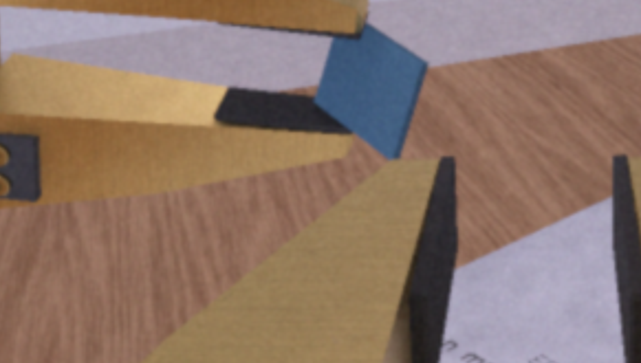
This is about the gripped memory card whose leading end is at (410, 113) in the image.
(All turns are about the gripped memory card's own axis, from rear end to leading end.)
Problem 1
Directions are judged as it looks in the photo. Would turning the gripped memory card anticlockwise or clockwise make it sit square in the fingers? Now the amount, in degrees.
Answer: Anticlockwise, 15°
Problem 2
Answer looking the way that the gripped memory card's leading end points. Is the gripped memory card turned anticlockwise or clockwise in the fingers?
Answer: Anticlockwise
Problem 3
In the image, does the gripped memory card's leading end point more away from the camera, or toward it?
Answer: Toward
